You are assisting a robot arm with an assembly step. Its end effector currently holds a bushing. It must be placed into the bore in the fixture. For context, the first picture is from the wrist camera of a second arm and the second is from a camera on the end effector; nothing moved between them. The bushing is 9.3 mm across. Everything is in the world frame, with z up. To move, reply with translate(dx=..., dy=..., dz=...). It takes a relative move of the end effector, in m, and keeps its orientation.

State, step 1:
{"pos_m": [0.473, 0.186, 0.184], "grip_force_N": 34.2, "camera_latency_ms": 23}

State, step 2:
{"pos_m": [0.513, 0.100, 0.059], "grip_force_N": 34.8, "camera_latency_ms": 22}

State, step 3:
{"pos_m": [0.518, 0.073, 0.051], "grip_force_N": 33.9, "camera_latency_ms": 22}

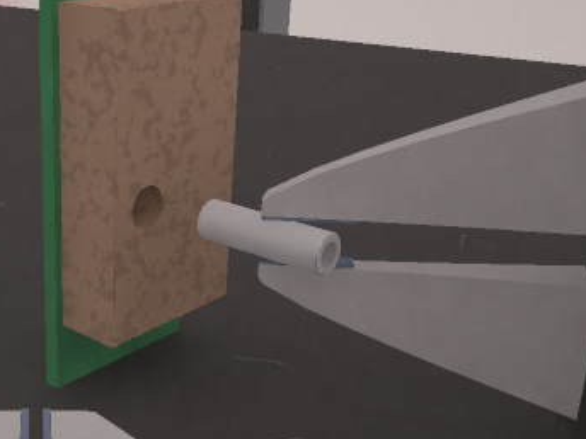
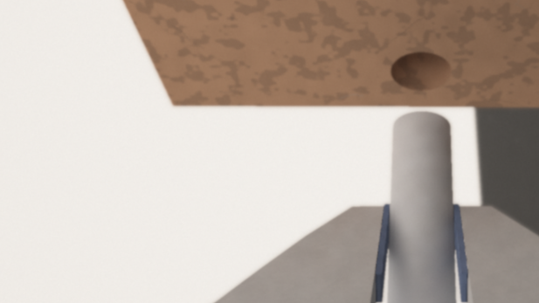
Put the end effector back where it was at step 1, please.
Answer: translate(dx=-0.045, dy=0.113, dz=0.133)
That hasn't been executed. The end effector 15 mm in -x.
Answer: translate(dx=-0.015, dy=0.000, dz=0.000)
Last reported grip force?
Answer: 33.9 N
